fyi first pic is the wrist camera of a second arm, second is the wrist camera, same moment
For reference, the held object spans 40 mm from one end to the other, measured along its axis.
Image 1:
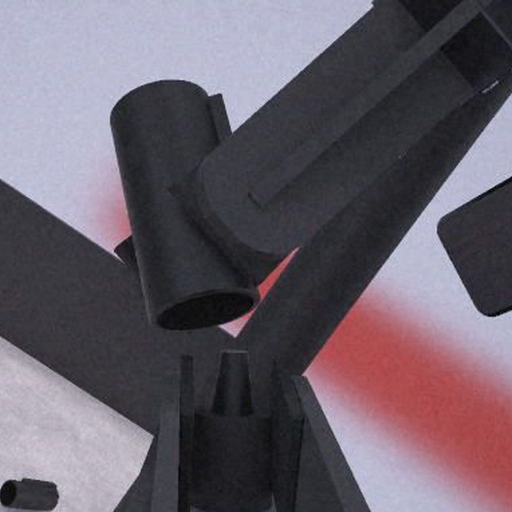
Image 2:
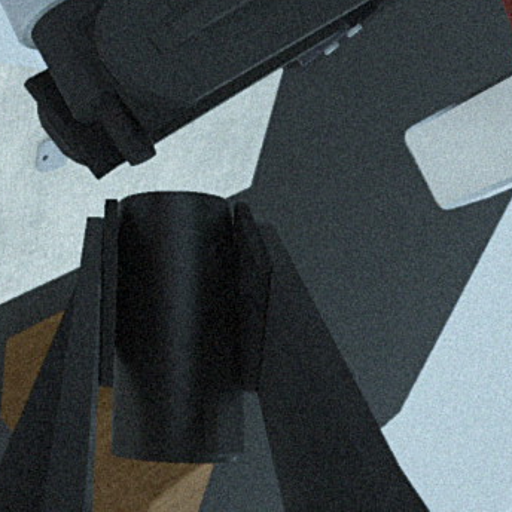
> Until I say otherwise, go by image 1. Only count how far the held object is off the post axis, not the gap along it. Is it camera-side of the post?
Yes.
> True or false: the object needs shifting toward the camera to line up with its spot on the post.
False
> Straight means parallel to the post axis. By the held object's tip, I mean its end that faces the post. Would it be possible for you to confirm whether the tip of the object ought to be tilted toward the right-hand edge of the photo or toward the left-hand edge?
It ought to be tilted toward the left-hand edge.
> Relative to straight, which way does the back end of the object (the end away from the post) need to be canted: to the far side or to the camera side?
Camera side
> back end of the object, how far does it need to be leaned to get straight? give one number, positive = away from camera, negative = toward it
-23°
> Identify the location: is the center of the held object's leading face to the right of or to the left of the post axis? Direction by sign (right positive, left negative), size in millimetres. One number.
-5.3
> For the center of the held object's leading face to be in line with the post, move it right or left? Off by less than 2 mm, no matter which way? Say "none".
Right
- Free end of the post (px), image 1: (234, 351)
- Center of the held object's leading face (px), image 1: (205, 312)
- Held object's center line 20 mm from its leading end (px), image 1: (181, 207)
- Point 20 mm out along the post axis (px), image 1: (238, 238)
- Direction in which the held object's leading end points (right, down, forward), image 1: [0.19, 0.93, -0.32]
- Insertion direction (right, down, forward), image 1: [-0.03, 1.00, 0.09]
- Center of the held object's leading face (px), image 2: (174, 203)
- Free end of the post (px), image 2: (143, 159)
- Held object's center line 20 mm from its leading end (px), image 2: (173, 324)
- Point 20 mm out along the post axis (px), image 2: (200, 273)
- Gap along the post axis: 7.2 mm
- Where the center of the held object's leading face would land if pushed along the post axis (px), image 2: (155, 165)
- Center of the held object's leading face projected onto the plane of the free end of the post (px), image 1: (203, 355)
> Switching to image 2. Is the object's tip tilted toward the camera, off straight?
No.
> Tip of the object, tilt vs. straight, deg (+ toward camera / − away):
-6°
